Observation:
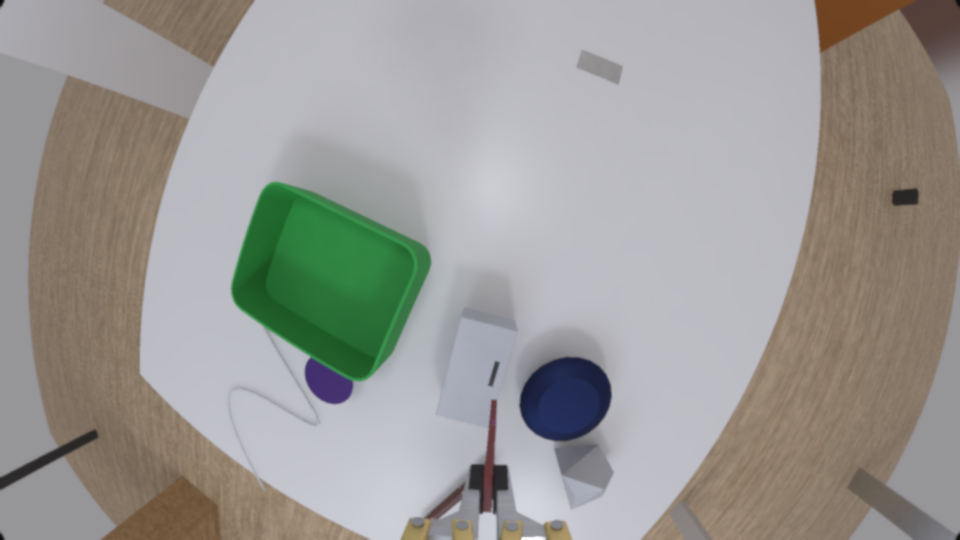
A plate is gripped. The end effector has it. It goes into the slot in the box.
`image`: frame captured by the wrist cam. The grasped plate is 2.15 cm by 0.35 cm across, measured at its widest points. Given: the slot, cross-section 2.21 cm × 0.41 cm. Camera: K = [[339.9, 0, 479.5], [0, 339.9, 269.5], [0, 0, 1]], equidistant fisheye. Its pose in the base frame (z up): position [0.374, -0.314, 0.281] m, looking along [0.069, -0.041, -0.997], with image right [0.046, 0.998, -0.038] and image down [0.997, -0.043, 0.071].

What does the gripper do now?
Roll the plate 14 degrees clockwise, as seen from its tail end. Then slide it straight in.
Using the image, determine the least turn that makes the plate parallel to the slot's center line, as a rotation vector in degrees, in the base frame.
[-2, 1, 0]
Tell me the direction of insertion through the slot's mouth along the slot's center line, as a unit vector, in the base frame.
[0.00, 0.00, -1.00]
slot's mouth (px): [493, 374]
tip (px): [493, 415]
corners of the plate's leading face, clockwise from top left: [491, 399], [497, 399], [496, 430], [490, 430]
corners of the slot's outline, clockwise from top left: [495, 360], [500, 362], [492, 386], [487, 385]
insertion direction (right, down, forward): [0.04, -0.07, 1.00]
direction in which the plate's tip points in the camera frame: [0.07, -0.05, 1.00]
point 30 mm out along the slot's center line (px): [493, 389]
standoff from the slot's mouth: 68 mm
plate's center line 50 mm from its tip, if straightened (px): [493, 463]
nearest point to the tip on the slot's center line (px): [493, 414]
